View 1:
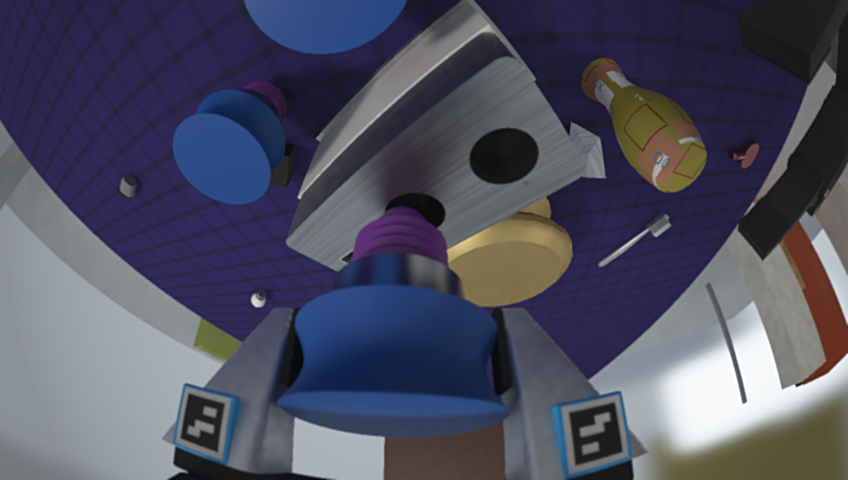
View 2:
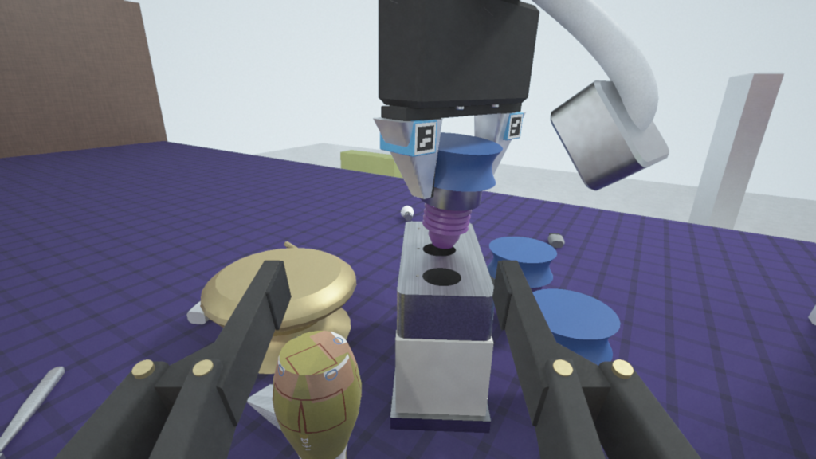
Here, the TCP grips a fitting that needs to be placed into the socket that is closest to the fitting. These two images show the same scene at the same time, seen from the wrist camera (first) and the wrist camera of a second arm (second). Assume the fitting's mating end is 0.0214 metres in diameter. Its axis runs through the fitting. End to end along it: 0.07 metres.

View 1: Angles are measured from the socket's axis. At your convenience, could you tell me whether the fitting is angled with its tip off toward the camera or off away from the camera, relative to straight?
Away
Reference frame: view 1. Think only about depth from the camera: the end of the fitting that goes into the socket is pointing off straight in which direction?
Away from the camera
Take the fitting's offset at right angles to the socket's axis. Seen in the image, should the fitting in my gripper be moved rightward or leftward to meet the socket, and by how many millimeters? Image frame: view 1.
Rightward, 5 mm
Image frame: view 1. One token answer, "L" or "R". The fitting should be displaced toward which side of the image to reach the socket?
R
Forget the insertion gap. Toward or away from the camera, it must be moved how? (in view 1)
Toward the camera
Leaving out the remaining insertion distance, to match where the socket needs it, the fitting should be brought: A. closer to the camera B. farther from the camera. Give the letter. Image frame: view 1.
A
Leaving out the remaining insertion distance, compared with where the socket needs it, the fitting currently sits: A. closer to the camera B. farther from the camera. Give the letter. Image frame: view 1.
B
